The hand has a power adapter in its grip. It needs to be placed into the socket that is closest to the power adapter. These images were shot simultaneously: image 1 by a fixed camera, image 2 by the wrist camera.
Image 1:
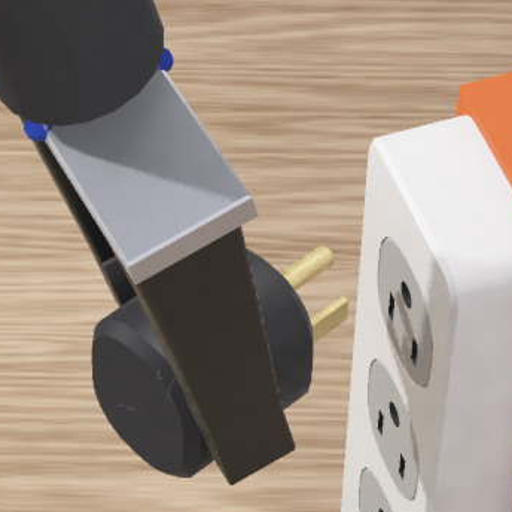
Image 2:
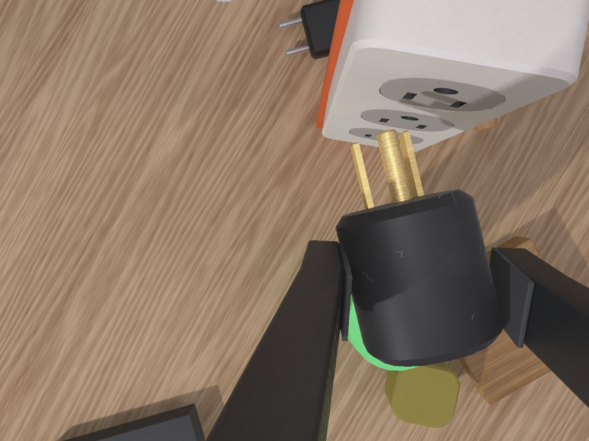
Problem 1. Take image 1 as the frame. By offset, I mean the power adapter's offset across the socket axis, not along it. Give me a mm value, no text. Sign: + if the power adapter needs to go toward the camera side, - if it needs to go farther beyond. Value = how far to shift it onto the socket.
5.1

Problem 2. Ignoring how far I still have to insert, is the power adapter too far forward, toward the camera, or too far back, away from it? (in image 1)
It's too far back.

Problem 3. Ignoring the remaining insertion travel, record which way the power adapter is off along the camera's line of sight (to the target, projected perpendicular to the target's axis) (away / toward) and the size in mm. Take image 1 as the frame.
Away, 5.1 mm

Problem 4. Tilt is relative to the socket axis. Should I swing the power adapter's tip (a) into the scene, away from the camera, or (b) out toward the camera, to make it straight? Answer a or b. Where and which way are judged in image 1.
b

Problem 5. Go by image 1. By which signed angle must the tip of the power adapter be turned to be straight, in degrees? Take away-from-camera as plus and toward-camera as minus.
-15°

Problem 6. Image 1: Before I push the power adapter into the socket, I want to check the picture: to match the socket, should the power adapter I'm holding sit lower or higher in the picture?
lower

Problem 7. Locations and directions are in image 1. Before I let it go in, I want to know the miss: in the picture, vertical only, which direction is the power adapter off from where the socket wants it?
Up

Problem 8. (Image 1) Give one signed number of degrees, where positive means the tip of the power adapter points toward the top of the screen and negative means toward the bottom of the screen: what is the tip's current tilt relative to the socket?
18
